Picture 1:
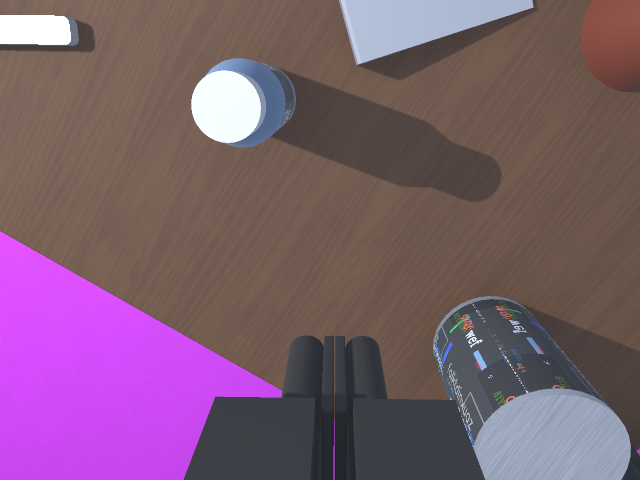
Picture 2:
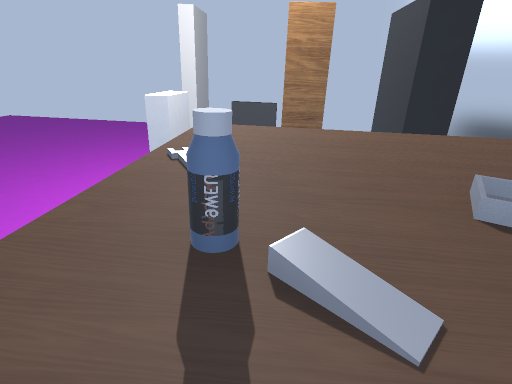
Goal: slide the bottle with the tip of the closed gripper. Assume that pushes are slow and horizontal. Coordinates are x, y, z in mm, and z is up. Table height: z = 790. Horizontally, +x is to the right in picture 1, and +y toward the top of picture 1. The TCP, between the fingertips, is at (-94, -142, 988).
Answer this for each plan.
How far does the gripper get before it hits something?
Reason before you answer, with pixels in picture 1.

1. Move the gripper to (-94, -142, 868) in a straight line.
Path of the gripper's tip: (334, 375) to (334, 235)
Height above the table: 198 mm to 78 mm
Nothing is in the way.
Answer: All the way
